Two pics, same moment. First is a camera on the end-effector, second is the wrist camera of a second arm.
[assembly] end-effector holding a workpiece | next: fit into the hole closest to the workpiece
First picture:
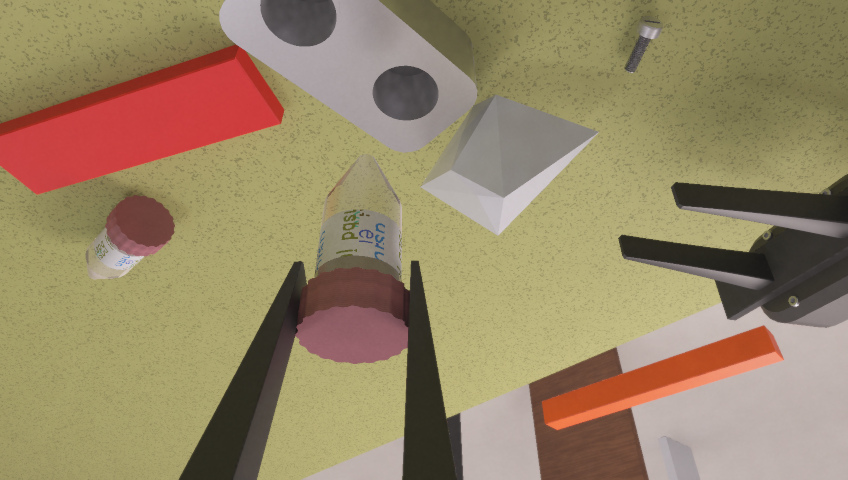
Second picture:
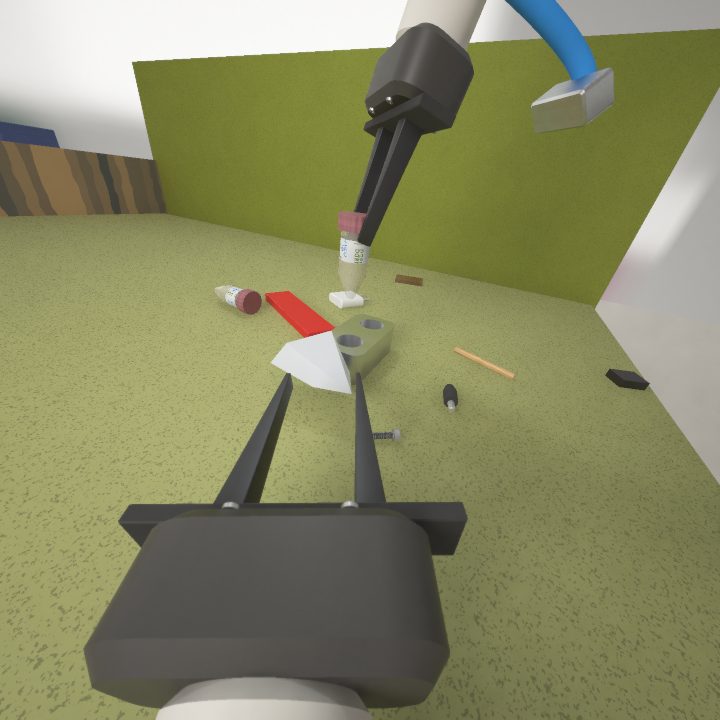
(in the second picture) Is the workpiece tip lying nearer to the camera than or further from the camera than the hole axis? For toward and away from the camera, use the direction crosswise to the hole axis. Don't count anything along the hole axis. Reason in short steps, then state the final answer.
The second picture: tip at (350, 297), hole at (349, 340)
The first picture: tip at (366, 160), hole at (405, 94)
Let g be the gap along the axis, d the offset away from the second picture's camera, and s the offset to the right in the second picture
s ≈ -3.3 mm
In the second picture it looks 38.5 mm out along the axis: 0.89 g + 0.46 d = 38.5
In the first picture it looks -12.6 mm across the axis (right is positive): -0.97 d + 0.23 s = -12.6
Solving: g = 36.9 mm, d = 12.2 mm
Answer: Further

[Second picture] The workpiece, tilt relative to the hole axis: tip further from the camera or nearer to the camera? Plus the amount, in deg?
Further, 1°
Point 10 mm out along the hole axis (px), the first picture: (405, 110)
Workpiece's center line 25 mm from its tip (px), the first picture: (362, 216)
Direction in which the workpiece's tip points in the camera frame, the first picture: [-0.02, -0.77, 0.64]
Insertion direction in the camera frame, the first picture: [-0.01, -0.77, 0.64]
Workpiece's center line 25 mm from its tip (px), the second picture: (353, 269)
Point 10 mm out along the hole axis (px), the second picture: (350, 331)
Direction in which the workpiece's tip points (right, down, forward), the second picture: [-0.11, 0.84, 0.53]
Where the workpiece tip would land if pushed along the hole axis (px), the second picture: (346, 334)
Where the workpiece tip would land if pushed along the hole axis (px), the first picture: (372, 93)

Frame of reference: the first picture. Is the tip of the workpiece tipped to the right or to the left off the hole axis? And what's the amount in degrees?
Left, 1°
